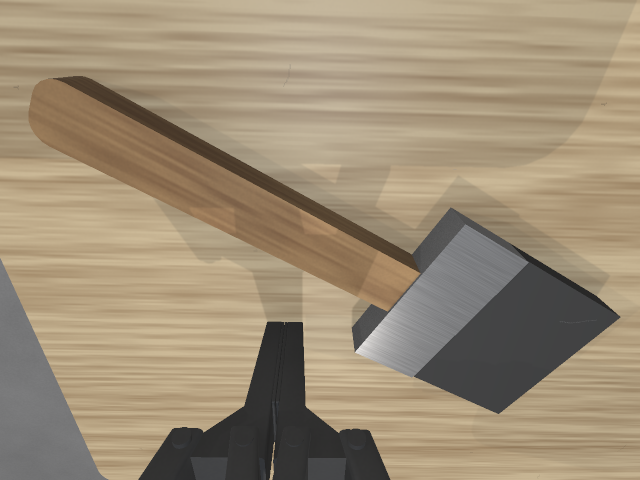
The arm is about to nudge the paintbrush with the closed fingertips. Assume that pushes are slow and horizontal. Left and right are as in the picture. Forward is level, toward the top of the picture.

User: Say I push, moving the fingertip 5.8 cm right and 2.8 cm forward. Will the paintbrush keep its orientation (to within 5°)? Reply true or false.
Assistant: true
